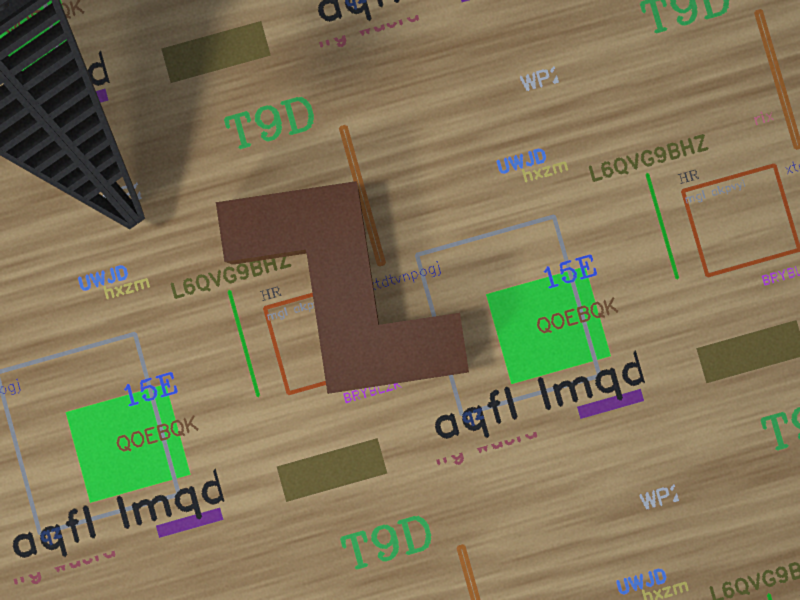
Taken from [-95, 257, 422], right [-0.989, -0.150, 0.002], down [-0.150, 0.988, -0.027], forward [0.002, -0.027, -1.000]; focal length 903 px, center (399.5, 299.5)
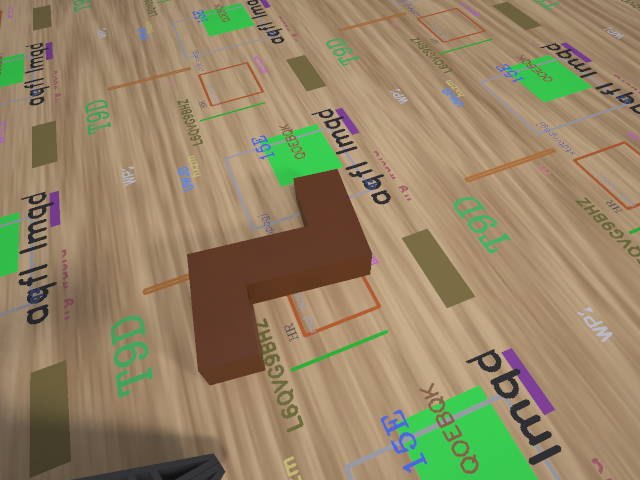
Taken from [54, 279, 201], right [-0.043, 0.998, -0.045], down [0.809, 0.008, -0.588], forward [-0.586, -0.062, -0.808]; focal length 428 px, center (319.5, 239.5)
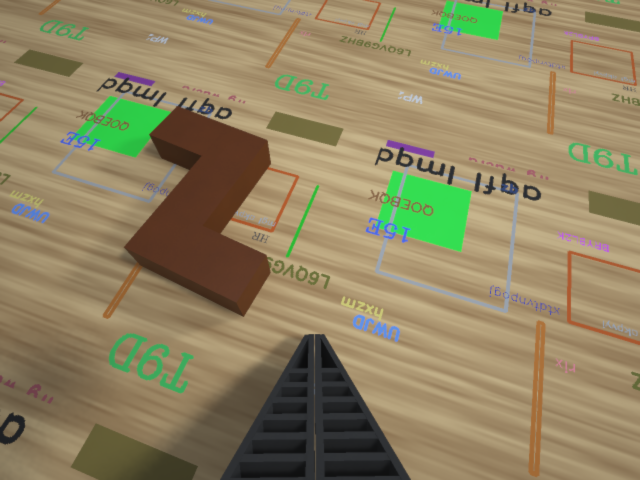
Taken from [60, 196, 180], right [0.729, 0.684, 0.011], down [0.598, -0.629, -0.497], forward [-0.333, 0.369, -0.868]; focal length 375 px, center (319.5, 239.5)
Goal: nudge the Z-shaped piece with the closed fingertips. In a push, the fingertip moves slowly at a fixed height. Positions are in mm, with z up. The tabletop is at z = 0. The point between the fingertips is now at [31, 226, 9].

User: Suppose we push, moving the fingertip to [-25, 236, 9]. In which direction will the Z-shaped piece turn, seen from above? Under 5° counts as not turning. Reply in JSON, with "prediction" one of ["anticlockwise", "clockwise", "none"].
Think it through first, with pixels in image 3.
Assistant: The push goes from [314, 348] to [249, 257].
In image 3, it goes mostly up.
The center of mass is at [206, 200].
The push's line passes through the center of mass.
Pushing up, through the center of mass, slides it with almost no turn.
Answer: {"prediction": "none"}
